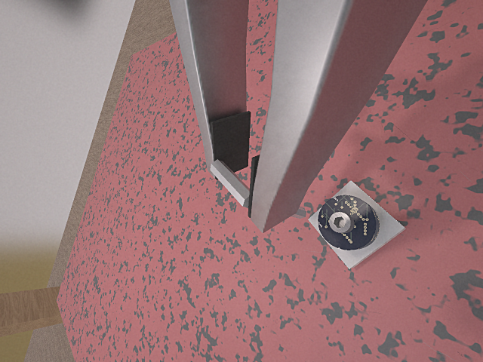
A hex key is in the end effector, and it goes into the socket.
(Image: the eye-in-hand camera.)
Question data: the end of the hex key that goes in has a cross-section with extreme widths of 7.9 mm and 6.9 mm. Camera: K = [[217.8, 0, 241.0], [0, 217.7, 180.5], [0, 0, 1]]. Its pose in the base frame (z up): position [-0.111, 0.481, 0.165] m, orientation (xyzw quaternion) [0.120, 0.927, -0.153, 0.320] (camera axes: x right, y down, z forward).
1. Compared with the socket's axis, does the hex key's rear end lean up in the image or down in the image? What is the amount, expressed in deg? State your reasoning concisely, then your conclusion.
Tip at (301, 213)
50 mm back along its center line: (267, 202)
If it were straight, that would be at (261, 204)
The difference has a component of 2.9 px up in the image
At about 1.92 px/mm, that's 2.9 / 1.92 = 1.5 mm
Its rear end leans asin(1.5 / 50) = 2° that way, so its tip points down in the image
Final answer: 2° up
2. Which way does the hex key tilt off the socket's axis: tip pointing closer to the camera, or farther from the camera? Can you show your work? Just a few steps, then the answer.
Tip at (301, 213)
50 mm back along its center line: (267, 202)
If it were straight, that would be at (261, 204)
The difference has a component of 5.1 px closer to the camera
At about 1.59 px/mm, that's 5.1 / 1.59 = 3.2 mm
Its rear end leans asin(3.2 / 50) = 4° that way, so its tip points farther from the camera
Final answer: farther
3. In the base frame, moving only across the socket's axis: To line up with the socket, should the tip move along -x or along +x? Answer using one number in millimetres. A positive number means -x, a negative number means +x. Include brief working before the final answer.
Move down in the image ≈ 0.4 mm, along [0.43, 0.90, 0.00]
Move farther from the camera ≈ -19.0 mm, along [0.90, -0.43, 0.00]
x: 0.4 × 0.43 + -19.0 × 0.9 = -16.9 mm
Final answer: 16.9
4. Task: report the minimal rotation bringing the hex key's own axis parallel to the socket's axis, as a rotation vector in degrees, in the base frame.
[0, 4, 0]
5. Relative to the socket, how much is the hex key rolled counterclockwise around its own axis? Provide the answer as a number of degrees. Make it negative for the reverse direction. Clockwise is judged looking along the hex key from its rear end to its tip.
8
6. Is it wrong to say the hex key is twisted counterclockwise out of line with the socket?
No
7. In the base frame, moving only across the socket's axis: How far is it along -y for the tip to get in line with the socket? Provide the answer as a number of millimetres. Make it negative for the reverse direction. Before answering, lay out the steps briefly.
Move down in the image ≈ 0.4 mm, along [0.43, 0.90, 0.00]
Move farther from the camera ≈ -19.0 mm, along [0.90, -0.43, 0.00]
y: 0.4 × 0.9 + -19.0 × -0.43 = 8.5 mm
Final answer: -8.5
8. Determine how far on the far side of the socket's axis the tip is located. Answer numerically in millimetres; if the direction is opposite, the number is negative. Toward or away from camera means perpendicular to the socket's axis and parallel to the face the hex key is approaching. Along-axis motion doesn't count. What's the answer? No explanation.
19.0
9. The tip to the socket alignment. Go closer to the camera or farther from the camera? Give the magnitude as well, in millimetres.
19.0 mm closer
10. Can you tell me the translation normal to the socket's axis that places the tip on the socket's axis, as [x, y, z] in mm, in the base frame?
[-17.0, 8.5, 0.0]
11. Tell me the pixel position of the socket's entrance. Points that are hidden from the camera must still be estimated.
(339, 222)
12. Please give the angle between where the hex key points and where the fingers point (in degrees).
46
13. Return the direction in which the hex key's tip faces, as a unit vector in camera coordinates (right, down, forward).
[0.57, 0.23, 0.79]
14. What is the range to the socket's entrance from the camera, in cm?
17.5 cm
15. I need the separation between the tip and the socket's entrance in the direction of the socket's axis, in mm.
23.6
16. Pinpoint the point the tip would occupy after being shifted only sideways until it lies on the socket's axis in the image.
(328, 219)
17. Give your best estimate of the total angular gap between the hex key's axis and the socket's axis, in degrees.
4
